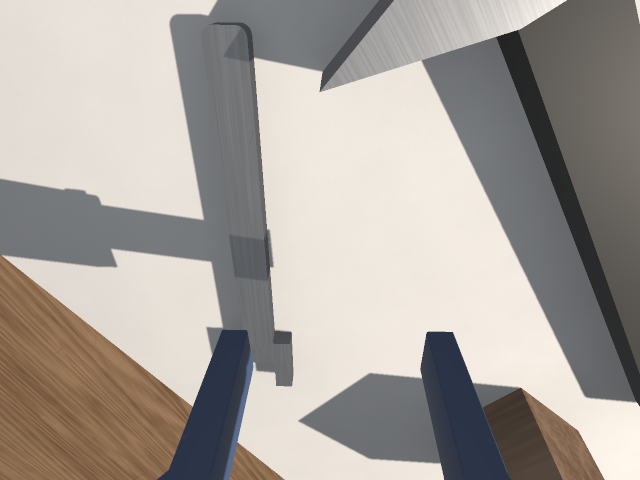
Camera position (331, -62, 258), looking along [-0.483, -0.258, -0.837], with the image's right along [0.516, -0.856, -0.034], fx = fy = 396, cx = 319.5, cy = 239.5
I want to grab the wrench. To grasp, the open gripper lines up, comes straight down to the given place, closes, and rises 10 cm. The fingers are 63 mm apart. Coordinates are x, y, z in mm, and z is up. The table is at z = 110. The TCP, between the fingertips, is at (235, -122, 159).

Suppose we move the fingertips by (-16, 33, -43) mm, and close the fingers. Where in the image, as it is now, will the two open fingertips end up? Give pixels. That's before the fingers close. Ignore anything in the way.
(186, 269) and (324, 269)

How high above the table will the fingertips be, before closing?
6 mm

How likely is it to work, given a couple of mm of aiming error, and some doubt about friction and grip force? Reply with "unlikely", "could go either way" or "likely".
likely
